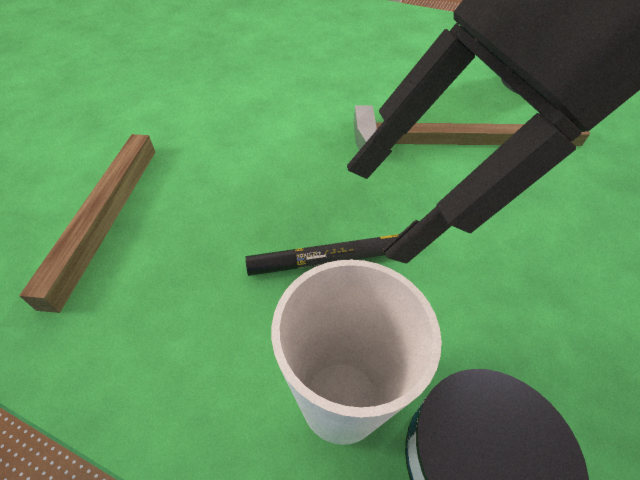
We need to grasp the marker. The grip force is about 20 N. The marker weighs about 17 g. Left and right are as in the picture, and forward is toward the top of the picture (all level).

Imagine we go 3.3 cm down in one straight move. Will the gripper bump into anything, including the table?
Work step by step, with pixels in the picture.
Path of the gripper's tip: (373, 210) to (368, 239)
Height above the table: 5.1 cm to 1.7 cm
Nothing is in the way.
Answer: No.
